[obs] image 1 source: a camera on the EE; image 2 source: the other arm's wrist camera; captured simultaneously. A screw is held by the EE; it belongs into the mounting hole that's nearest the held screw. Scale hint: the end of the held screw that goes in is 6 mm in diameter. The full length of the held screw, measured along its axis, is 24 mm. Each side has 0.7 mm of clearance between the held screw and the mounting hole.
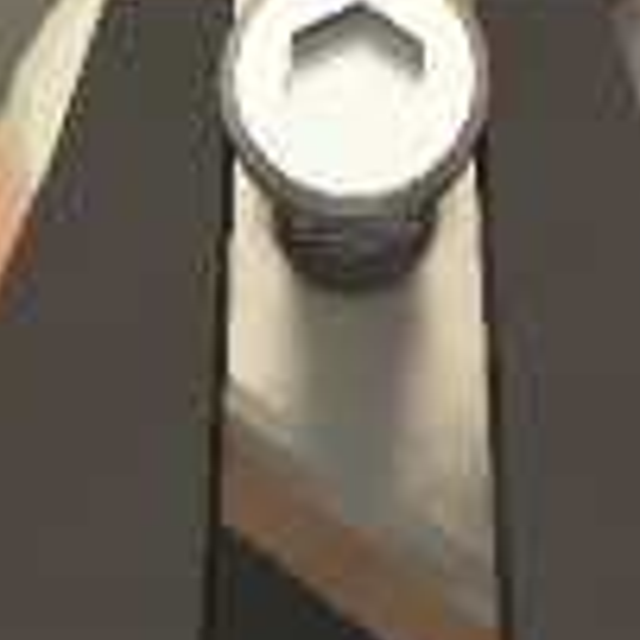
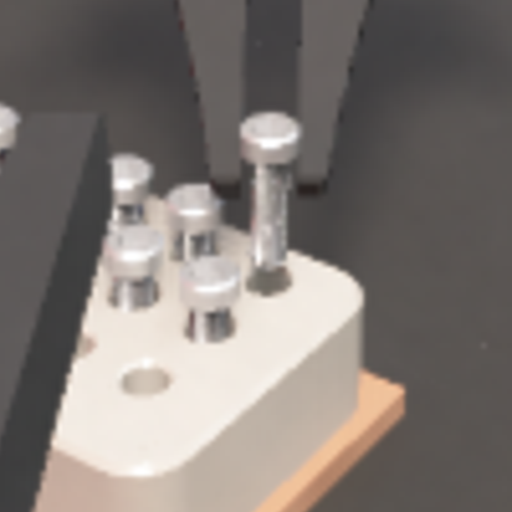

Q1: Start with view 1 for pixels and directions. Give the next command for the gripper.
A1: It's lined up and straight, so push it straight in.

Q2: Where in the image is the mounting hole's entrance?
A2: [354, 206]

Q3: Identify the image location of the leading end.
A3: [356, 189]

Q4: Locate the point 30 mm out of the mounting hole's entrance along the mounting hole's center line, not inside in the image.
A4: [353, 69]

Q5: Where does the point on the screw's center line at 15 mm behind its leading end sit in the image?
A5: [355, 124]

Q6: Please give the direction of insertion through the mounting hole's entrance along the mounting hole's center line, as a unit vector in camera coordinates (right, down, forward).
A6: [-0.02, 0.35, 0.93]

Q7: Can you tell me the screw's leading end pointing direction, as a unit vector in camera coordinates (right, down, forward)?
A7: [-0.02, 0.36, 0.93]

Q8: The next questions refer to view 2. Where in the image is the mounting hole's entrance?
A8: [268, 280]

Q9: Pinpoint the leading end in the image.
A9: [268, 258]

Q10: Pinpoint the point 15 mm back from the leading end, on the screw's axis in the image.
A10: [269, 177]

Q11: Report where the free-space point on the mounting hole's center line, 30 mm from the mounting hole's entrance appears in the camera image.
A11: [270, 116]

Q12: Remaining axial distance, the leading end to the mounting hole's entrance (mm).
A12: 4 mm

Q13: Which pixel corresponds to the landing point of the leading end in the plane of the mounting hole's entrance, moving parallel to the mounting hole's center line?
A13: [267, 280]

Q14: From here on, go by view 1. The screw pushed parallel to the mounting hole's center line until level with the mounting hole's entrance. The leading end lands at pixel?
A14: [356, 205]

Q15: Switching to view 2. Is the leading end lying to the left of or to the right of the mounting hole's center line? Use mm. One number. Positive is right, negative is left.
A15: 0
